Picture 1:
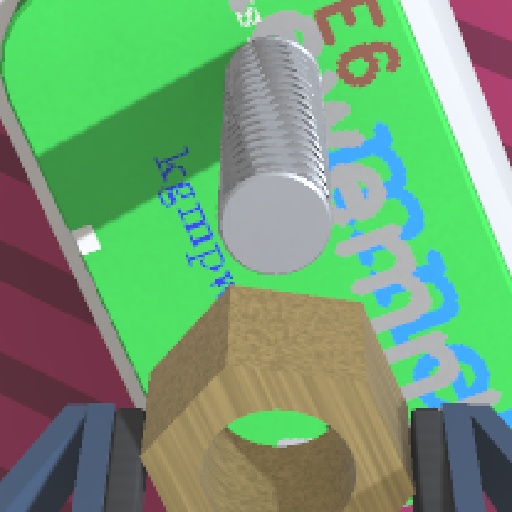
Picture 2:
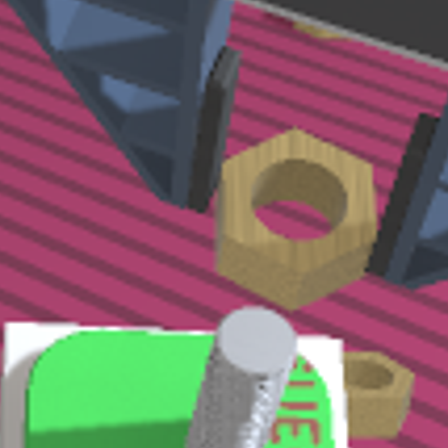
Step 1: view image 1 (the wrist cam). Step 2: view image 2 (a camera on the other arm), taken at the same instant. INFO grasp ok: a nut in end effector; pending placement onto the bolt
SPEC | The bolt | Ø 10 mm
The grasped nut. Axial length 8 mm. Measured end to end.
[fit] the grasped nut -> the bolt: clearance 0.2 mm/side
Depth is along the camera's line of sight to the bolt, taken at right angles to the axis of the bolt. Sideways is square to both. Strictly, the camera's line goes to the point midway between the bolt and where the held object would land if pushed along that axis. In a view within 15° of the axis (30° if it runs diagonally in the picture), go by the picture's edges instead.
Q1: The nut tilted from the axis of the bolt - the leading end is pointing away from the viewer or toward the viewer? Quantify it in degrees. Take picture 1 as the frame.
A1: 4° toward
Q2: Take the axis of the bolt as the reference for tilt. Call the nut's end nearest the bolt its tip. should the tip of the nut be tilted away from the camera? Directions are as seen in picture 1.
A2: yes
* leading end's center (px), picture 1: (279, 385)
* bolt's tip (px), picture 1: (275, 225)
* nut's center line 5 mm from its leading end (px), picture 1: (278, 436)
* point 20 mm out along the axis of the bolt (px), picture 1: (278, 374)
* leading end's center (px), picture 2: (288, 240)
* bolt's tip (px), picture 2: (256, 339)
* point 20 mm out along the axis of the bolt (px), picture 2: (286, 245)
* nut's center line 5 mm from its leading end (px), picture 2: (294, 216)
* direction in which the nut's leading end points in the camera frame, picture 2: [0.06, 0.48, 0.87]
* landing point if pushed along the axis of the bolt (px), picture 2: (256, 340)
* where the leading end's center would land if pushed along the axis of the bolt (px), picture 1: (275, 225)
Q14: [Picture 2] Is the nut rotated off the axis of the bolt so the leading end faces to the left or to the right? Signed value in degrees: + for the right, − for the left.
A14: 1
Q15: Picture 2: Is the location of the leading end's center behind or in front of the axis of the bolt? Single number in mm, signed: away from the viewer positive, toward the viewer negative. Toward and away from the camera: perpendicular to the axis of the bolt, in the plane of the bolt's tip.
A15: 0
